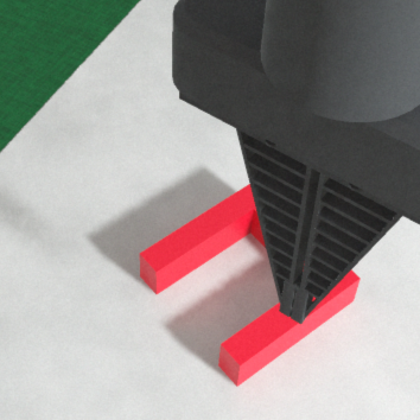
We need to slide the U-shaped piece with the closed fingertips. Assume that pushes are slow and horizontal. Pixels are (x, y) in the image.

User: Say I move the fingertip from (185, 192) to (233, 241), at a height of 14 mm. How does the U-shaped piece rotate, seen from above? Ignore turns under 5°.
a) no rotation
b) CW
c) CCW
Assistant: a
